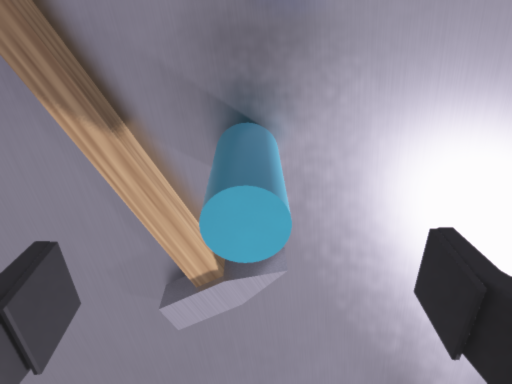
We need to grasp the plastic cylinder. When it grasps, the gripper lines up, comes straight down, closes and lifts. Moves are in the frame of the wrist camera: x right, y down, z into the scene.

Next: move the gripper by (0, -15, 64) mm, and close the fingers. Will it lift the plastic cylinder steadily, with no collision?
Yes

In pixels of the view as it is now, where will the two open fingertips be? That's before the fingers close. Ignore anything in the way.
(146, 207) and (354, 200)
